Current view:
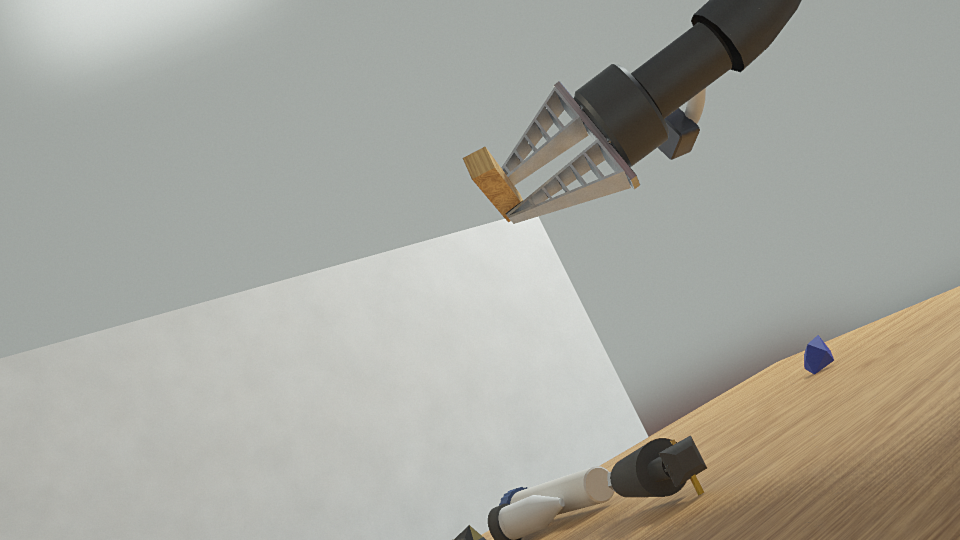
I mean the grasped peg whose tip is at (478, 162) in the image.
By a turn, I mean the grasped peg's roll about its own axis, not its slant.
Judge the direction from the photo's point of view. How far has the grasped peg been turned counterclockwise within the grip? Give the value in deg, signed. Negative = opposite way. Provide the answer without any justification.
-11
